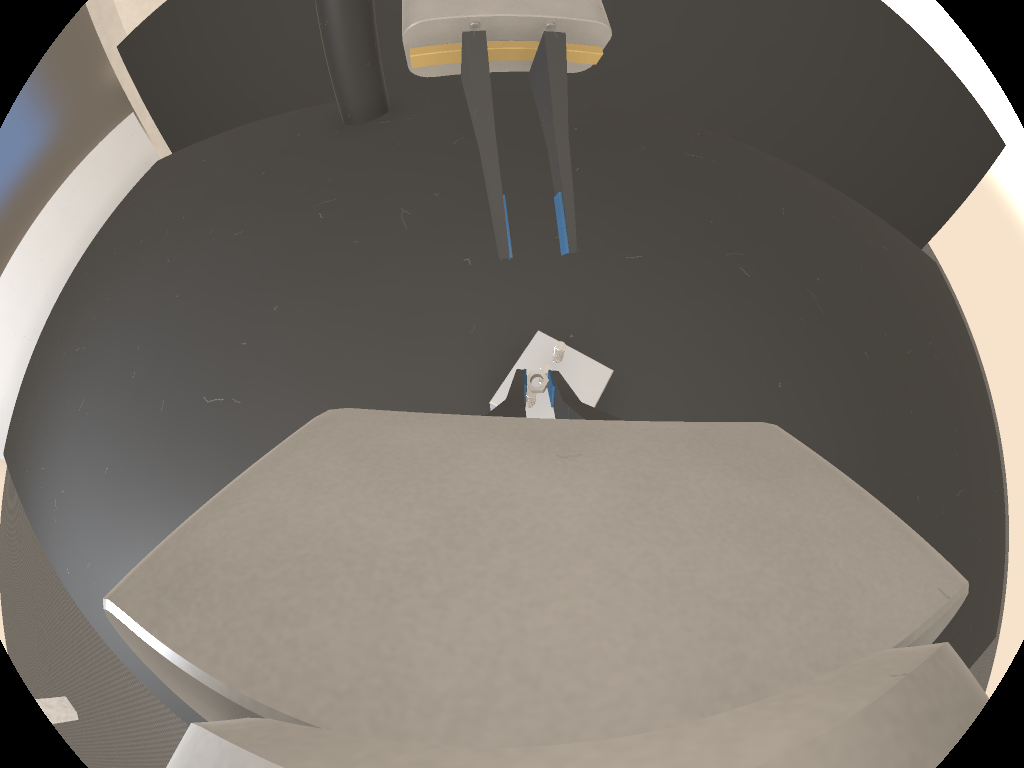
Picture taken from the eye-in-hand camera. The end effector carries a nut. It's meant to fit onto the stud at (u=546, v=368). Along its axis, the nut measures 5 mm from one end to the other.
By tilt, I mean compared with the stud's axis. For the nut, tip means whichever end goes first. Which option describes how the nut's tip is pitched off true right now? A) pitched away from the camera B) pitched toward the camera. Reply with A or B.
A
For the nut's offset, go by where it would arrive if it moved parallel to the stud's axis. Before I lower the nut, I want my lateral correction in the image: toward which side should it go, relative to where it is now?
The right.
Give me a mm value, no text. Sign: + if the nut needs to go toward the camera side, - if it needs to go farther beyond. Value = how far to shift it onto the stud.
-12.4
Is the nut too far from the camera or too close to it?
Too close to the camera, by 12.4 mm.
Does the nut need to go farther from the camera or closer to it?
Farther from the camera, by 12.4 mm.
